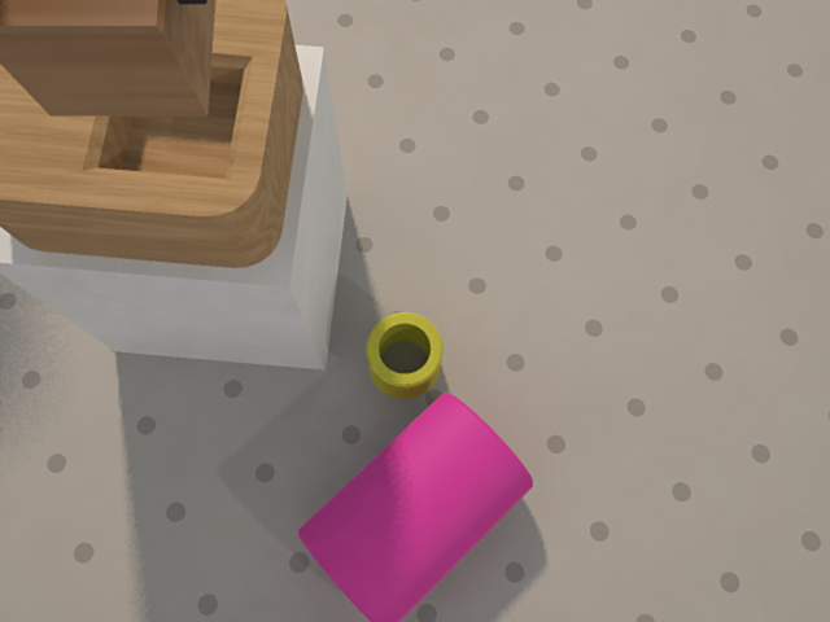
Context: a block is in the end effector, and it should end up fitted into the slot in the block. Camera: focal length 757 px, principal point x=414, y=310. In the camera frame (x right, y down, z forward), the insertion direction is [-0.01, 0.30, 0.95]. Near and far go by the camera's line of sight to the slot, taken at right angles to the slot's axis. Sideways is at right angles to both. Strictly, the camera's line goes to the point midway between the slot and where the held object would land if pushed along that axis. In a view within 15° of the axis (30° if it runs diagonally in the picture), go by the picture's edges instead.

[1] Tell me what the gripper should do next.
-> Swing the block's tail end 2 degrees right and 3 degrees to the far side, pivoting on its leading end. Twist it 5 degrees clockwise, as seen from its tail end. Shift the block 11.1 mm to the far side. Then slide it straight in.
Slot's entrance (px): x=170, y=112
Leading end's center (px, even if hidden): x=137, y=48
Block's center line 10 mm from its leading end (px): x=114, y=11
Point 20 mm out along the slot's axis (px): x=138, y=53
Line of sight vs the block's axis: 37 degrees
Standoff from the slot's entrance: 34.3 mm
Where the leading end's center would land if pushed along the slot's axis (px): x=192, y=152
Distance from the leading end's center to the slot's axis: 11.1 mm
